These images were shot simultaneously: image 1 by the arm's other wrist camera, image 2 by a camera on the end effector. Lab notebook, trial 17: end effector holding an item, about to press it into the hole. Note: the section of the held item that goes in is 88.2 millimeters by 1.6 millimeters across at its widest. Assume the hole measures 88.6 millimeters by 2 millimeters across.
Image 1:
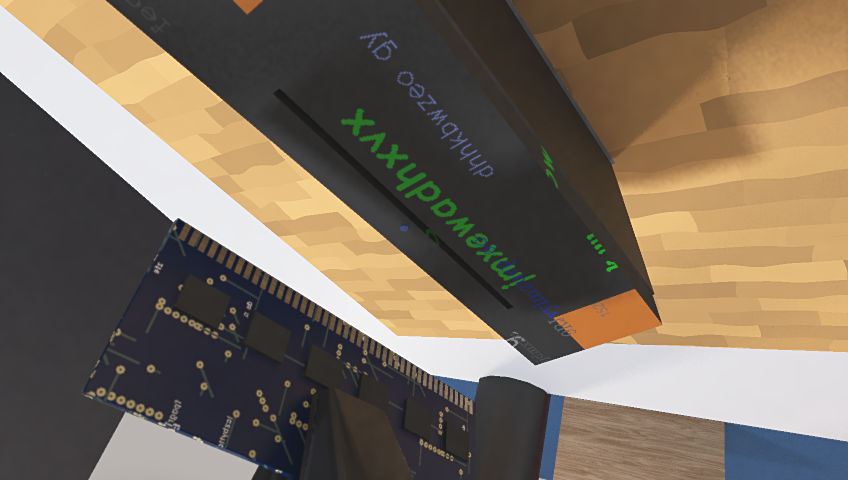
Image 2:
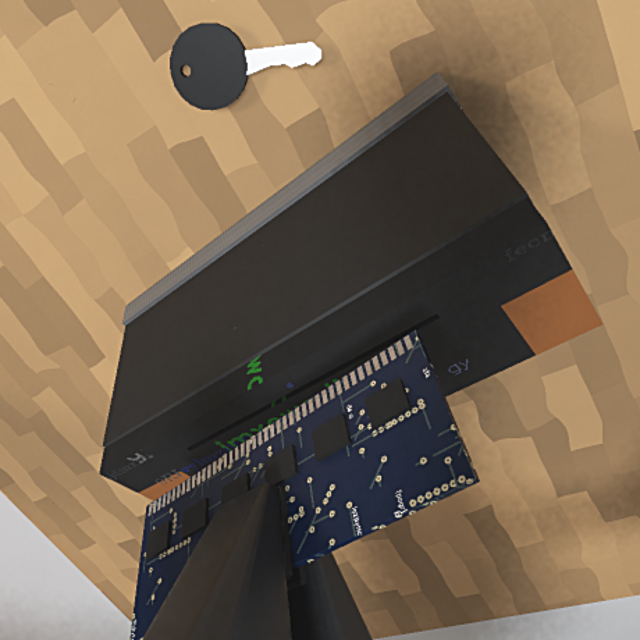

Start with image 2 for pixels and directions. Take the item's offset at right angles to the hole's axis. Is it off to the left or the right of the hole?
left

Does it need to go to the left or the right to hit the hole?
right

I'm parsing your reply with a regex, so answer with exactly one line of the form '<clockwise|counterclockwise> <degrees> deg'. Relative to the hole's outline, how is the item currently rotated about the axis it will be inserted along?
counterclockwise 5 deg

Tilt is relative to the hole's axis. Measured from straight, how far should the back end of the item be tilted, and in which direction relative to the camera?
3°, away from the camera

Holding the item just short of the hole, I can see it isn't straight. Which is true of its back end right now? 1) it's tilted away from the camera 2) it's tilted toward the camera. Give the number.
2

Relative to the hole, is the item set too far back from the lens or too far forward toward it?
Too far forward toward the lens, 14.5 mm.

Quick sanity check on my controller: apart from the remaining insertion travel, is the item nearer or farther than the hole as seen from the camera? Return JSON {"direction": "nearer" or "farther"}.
{"direction": "nearer"}

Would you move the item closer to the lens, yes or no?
No
